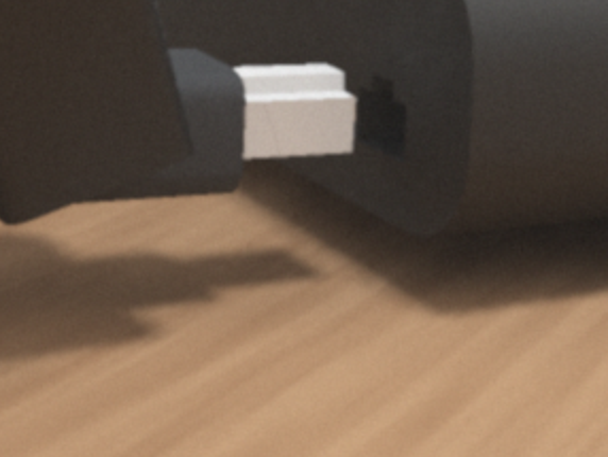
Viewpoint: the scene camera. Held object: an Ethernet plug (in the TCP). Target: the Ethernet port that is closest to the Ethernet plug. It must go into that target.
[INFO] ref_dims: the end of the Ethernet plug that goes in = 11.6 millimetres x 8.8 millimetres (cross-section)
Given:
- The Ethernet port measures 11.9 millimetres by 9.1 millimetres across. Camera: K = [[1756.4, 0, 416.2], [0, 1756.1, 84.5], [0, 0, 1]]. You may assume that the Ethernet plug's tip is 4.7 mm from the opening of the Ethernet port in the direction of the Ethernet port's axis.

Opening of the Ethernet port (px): x=381, y=123
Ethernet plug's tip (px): x=334, y=113
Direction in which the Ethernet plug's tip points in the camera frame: [0.89, -0.04, 0.46]
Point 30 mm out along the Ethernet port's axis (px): x=143, y=142
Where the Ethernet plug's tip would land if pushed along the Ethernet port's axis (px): x=369, y=111
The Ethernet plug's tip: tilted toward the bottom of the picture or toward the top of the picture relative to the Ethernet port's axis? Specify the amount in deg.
Down, 1.4°
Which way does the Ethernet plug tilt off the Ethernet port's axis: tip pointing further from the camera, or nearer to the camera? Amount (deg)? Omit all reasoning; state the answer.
Nearer, 1.6°
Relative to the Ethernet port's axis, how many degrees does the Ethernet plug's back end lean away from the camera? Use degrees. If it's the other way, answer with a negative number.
1.6
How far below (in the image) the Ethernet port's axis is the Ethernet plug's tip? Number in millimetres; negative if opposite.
-2
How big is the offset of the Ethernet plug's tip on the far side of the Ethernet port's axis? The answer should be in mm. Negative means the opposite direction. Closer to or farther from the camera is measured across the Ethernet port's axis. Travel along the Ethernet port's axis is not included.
3
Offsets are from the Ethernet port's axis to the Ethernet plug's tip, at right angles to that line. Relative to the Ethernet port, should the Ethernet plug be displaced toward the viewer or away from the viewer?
Toward the viewer
